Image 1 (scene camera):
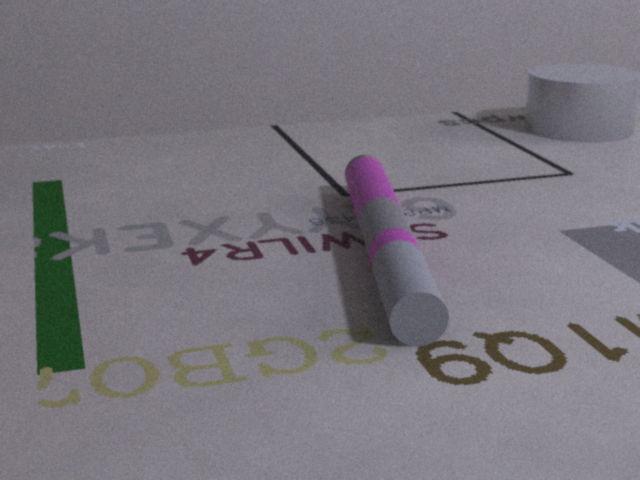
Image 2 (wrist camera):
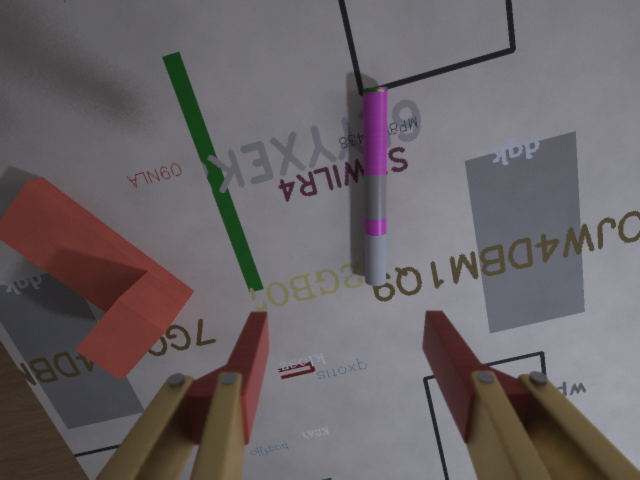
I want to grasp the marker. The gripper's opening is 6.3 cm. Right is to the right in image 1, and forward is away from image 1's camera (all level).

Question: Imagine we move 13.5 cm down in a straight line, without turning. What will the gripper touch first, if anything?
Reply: The marker
